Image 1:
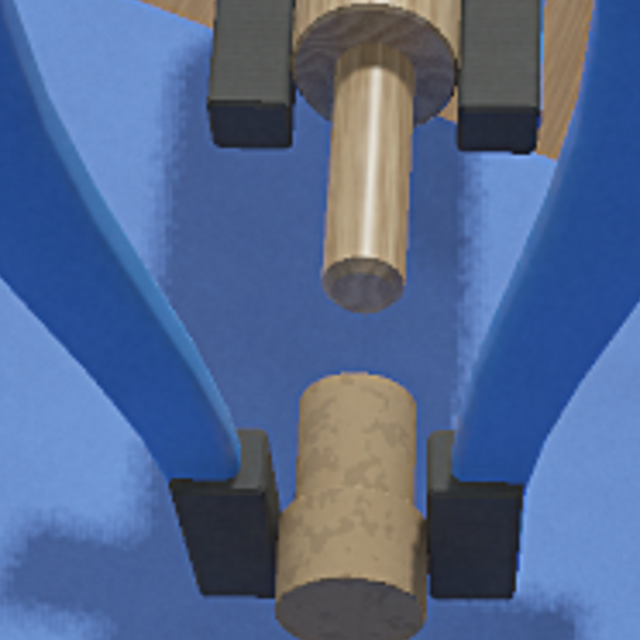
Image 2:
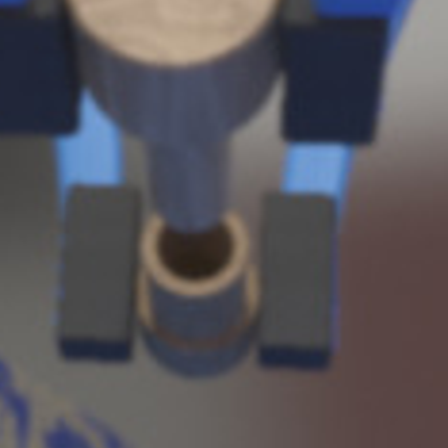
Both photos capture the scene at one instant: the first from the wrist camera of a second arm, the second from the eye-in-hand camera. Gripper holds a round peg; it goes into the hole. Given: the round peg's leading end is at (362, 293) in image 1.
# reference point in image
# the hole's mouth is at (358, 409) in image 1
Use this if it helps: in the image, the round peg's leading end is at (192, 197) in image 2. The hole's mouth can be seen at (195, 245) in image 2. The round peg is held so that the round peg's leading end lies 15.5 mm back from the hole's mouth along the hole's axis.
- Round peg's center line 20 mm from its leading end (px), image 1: (371, 143)
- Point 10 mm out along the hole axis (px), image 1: (361, 328)
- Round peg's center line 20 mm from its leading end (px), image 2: (184, 108)
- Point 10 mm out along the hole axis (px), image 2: (193, 208)
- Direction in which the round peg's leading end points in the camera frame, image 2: [-0.01, 0.28, 0.96]
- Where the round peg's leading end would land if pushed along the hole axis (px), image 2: (195, 256)
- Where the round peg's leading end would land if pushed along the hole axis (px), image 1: (358, 416)
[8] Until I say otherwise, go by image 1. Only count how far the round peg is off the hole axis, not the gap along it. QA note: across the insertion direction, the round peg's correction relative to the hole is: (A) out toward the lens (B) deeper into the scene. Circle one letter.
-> A
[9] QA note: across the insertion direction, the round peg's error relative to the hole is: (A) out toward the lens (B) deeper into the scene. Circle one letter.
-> B
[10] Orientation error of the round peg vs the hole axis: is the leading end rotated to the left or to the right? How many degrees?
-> 1° left
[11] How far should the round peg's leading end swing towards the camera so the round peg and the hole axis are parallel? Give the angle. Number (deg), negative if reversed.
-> 0
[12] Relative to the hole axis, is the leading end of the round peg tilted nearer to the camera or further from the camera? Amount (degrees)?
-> 0°
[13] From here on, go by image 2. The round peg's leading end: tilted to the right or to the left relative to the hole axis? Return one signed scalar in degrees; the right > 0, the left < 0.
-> 1
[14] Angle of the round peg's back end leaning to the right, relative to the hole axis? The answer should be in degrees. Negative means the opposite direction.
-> -1
